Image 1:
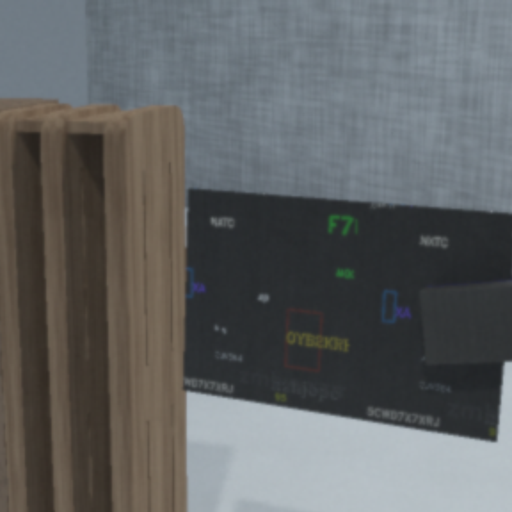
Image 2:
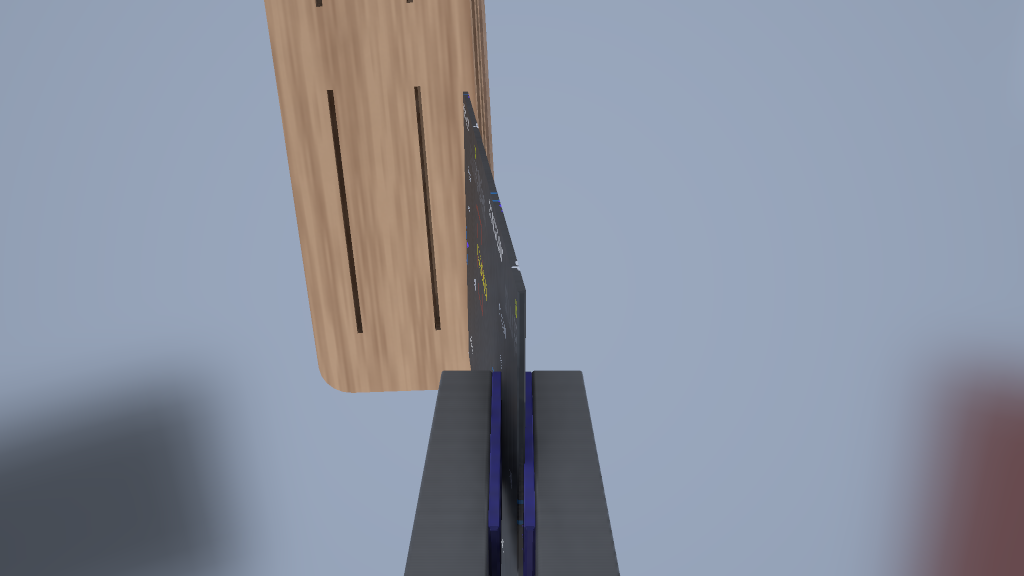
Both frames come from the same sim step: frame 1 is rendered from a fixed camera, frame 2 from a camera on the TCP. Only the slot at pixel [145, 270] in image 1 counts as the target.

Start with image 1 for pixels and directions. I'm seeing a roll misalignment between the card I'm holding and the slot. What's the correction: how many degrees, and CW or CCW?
2° CCW
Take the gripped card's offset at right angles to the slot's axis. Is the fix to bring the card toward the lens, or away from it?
Away from the lens, 8 mm.
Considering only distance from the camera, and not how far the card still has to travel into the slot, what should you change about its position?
Move it farther from the camera
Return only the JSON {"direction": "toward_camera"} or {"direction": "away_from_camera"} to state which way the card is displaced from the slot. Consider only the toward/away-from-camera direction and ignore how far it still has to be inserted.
{"direction": "toward_camera"}
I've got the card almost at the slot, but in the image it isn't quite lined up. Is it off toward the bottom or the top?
bottom
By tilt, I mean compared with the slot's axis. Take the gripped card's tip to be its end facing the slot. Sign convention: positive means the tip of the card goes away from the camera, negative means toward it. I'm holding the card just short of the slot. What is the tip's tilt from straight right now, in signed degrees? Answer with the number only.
6
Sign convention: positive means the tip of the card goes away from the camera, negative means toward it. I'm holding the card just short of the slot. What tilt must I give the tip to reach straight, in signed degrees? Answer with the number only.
-6
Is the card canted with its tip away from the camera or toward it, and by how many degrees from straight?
Tip away from the camera, 6°
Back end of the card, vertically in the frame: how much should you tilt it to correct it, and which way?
2°, up
